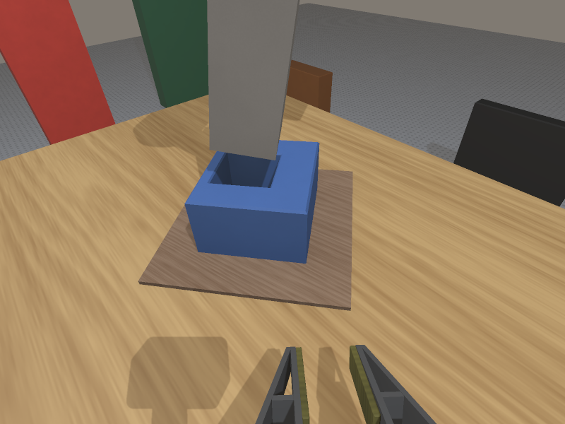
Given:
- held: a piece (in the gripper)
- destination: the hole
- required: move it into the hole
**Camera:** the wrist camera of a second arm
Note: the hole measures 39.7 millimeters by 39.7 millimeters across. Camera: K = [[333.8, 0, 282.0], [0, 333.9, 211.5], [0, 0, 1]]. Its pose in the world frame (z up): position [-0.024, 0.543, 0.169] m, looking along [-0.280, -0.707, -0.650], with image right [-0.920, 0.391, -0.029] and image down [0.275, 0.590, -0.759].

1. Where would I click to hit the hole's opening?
(246, 167)
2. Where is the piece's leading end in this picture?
(248, 138)
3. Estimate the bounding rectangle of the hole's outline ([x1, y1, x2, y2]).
[209, 150, 280, 186]
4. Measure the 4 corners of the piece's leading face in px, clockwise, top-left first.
(224, 119), (281, 128), (275, 160), (209, 149)
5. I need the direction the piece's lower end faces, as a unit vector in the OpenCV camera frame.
[-0.13, 0.73, 0.67]
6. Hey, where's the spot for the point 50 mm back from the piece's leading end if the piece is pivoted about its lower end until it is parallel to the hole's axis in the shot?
(239, 54)
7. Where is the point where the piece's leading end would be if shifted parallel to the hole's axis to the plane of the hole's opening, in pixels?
(250, 165)
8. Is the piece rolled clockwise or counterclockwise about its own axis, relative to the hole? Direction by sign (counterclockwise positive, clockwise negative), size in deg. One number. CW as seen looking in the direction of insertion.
5
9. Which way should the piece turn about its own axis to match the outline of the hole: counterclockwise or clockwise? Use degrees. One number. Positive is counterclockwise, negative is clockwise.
-5
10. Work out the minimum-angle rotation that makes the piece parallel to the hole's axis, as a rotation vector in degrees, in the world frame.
[5, 8, 0]
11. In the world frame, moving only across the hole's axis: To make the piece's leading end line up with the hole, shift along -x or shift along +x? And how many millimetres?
+x, 3.0 mm
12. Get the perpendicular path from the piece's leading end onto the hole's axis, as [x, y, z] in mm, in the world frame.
[3.0, 0.5, 0.0]
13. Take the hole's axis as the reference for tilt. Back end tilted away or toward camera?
toward
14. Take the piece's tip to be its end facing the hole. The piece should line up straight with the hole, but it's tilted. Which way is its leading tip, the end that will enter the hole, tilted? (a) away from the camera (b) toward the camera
a
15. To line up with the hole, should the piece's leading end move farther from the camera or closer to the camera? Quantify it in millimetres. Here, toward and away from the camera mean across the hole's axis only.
closer, 1.2 mm
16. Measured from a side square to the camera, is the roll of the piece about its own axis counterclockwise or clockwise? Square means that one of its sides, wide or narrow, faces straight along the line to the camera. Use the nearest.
clockwise
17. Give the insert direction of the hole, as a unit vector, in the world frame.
[0.00, 0.00, -1.00]
